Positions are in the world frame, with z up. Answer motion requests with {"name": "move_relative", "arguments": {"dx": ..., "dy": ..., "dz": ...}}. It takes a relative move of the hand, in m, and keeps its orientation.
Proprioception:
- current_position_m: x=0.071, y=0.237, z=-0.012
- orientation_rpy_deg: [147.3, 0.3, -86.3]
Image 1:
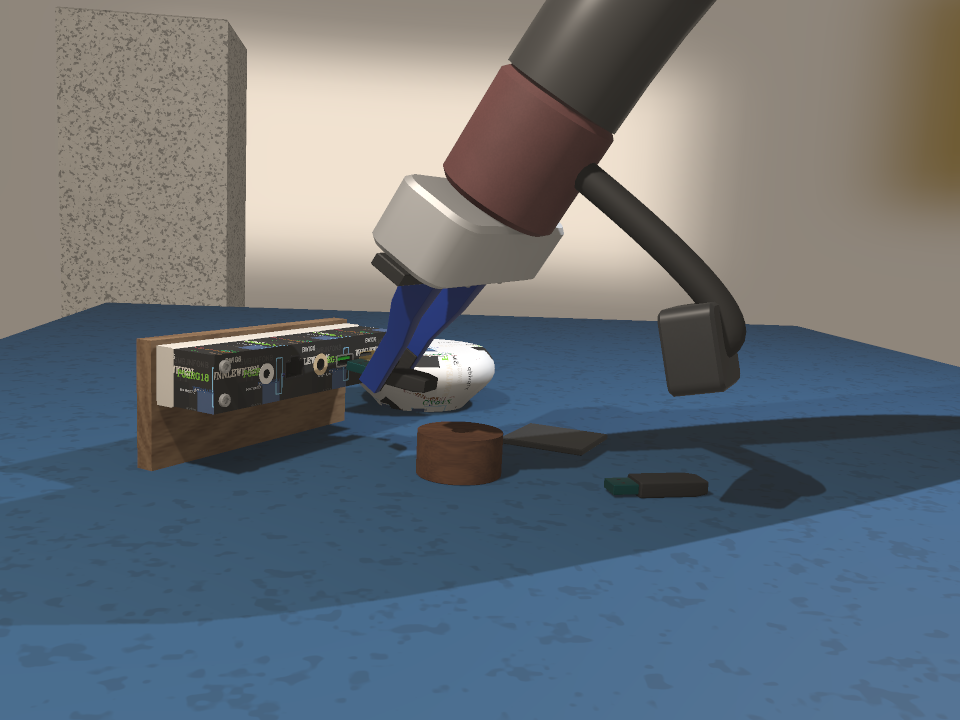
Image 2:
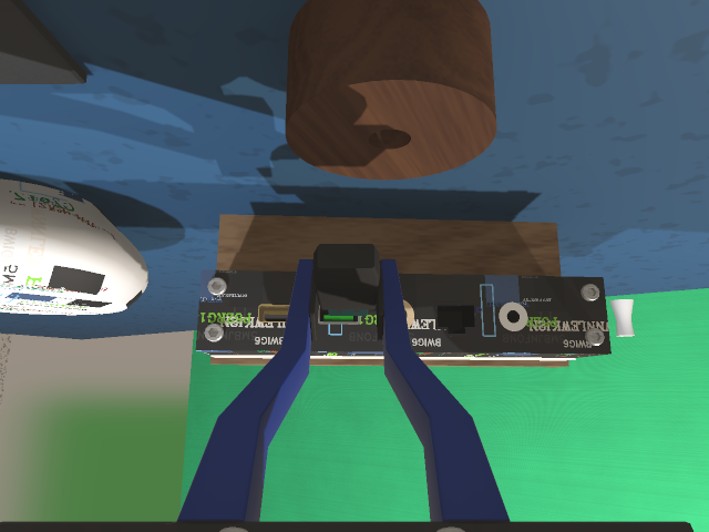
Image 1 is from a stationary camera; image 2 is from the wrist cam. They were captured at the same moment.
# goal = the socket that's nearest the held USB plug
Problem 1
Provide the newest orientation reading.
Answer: [147.3, 0.3, -86.3]
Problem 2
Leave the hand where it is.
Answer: {"name": "move_relative", "arguments": {"dx": 0.000, "dy": 0.000, "dz": 0.000}}
